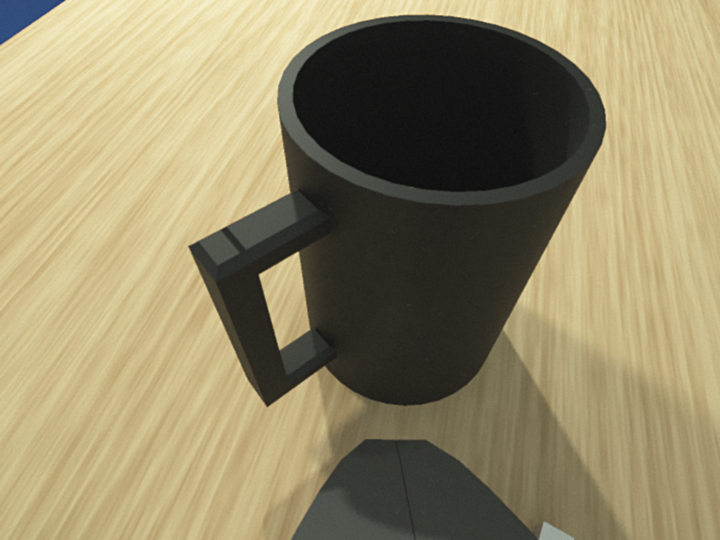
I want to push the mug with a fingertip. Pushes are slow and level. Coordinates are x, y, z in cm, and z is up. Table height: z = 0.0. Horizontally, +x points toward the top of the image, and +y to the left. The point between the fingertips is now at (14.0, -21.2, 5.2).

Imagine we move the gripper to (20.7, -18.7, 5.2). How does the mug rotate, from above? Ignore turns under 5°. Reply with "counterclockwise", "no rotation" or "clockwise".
clockwise

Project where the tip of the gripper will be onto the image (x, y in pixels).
(306, 230)

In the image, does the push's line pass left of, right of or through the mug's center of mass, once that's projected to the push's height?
Left of it
